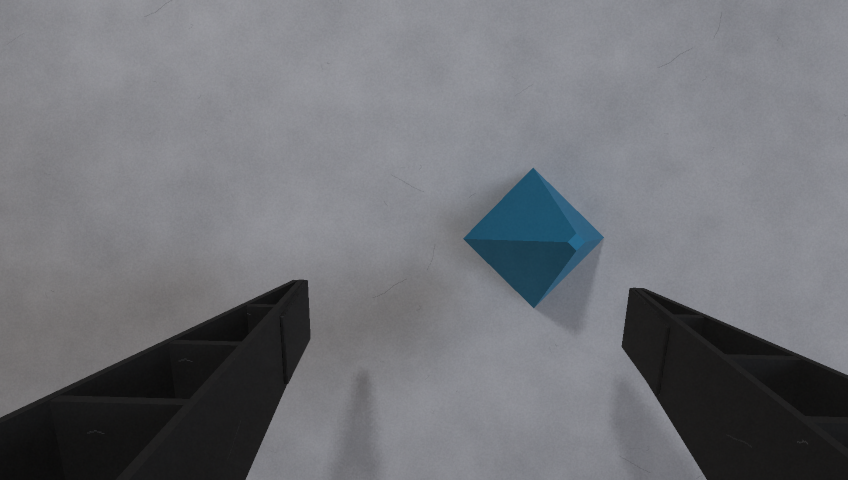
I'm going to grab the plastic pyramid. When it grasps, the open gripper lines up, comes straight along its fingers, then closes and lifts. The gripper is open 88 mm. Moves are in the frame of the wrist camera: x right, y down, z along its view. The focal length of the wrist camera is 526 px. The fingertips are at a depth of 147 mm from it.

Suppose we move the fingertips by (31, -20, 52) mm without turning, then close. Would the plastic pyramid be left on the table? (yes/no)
no

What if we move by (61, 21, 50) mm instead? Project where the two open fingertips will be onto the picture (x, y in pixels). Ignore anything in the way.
(501, 348) and (738, 354)

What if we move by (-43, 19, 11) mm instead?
(173, 368) and (466, 376)
